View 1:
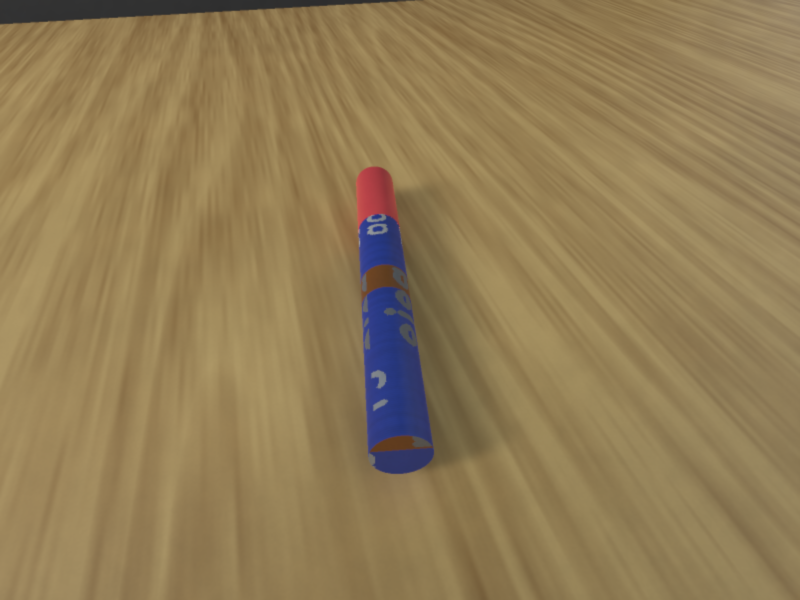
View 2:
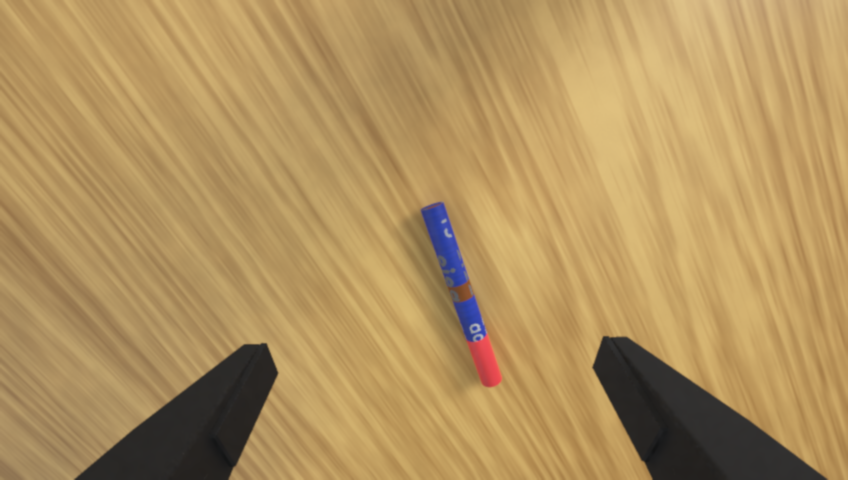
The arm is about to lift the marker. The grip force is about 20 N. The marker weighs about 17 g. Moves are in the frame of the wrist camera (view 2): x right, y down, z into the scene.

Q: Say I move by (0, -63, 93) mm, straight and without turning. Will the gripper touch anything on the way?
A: No

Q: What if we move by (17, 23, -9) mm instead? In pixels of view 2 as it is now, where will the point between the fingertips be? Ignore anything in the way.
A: (489, 440)

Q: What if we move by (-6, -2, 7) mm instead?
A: (417, 342)

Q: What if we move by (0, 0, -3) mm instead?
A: (433, 357)
